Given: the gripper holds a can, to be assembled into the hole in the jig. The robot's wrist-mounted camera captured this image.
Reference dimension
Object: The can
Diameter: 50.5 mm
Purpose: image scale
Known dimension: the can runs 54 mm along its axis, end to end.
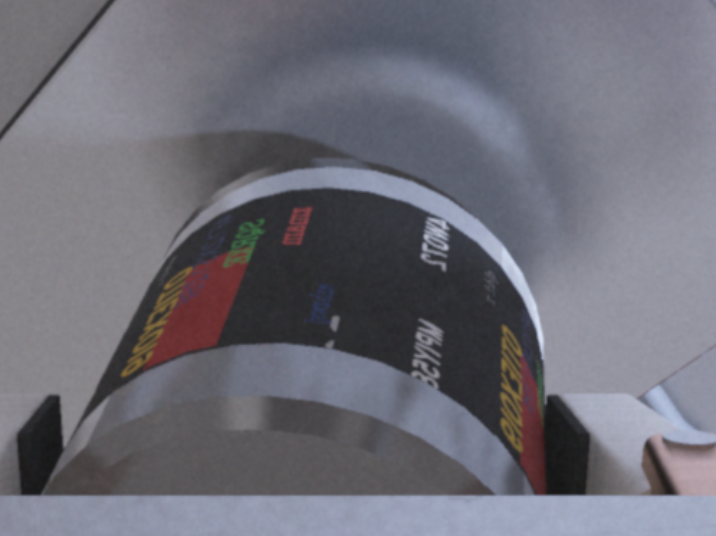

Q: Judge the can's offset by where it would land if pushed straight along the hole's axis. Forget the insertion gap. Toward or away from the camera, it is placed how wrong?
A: Too much toward the camera

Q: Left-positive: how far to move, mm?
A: 1.1 mm

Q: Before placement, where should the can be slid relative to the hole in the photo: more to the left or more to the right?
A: It should be slid more to the left.

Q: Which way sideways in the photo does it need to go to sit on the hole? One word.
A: left
